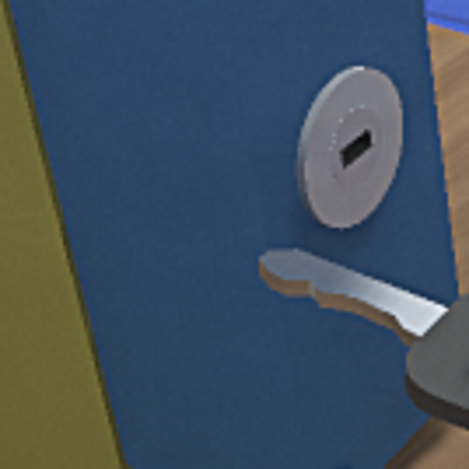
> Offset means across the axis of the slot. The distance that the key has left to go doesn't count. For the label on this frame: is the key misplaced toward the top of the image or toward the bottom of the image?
Bottom
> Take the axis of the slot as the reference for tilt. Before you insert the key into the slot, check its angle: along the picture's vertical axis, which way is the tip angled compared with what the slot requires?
Up
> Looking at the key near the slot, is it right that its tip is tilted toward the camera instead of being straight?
Yes
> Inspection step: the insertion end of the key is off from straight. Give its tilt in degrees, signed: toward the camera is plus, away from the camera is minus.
5°
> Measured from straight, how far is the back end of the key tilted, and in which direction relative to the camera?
5°, away from the camera
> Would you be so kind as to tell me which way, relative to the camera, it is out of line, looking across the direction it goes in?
Toward the camera
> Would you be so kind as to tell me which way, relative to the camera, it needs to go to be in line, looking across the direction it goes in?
Away from the camera
